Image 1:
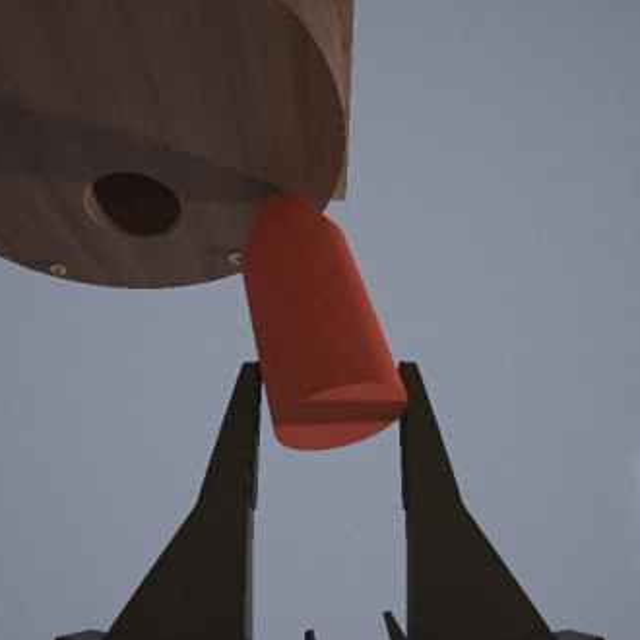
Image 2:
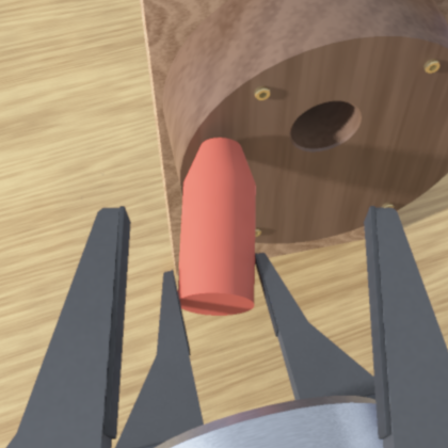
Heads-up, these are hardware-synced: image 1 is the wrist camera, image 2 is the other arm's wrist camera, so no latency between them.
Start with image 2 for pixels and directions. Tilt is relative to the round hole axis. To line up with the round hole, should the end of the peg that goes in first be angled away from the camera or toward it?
away

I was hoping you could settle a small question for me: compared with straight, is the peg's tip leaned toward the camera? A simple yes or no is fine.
Yes

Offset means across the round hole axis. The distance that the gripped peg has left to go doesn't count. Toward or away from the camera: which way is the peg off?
Toward the camera

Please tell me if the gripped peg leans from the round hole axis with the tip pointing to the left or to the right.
right

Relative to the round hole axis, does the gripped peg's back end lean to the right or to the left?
left
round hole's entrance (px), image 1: (132, 207)
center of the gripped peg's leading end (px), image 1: (282, 216)
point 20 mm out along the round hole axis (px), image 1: (115, 274)
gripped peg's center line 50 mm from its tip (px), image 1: (335, 395)
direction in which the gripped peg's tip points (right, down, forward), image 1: [-0.24, -0.82, 0.52]
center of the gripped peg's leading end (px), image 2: (221, 148)
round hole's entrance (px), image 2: (325, 127)
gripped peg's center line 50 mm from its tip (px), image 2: (216, 289)
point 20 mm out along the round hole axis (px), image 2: (342, 171)
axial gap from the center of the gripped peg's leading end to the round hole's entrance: 3.4 mm
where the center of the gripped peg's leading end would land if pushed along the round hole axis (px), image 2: (219, 140)
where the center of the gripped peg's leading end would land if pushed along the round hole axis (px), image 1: (283, 205)
